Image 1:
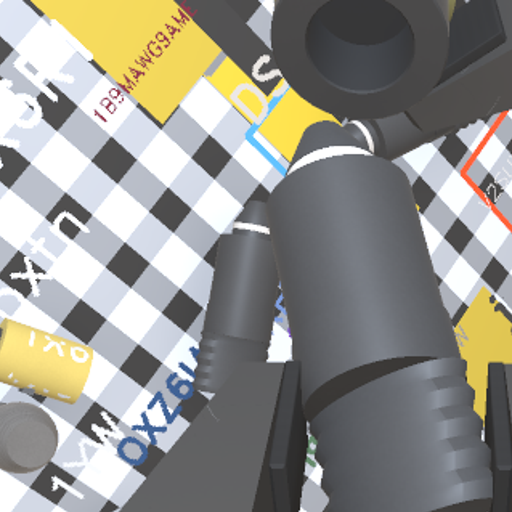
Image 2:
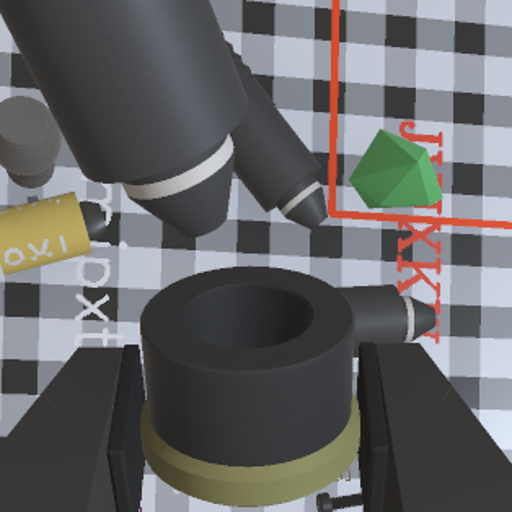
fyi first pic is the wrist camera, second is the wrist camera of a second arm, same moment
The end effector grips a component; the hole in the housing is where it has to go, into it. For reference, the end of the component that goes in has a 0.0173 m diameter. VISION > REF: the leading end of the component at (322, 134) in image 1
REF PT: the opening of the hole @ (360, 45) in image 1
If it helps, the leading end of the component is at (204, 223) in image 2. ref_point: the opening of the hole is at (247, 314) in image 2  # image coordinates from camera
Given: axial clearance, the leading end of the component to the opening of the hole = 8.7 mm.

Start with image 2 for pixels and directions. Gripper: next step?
Tilt the component's tail end 19.3° to the right and 2.5° further from the camera, pivoting on its tip. Shift the component 0.59 cm to the right and 1.32 cm nearer to the camera. Then slide it straight in.
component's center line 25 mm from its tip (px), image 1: (350, 248)
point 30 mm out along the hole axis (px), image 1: (352, 151)
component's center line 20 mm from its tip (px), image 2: (150, 104)
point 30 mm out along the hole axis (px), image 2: (241, 114)
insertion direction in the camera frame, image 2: [0.01, 0.81, 0.59]
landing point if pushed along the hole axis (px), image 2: (207, 274)
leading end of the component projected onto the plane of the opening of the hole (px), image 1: (325, 106)
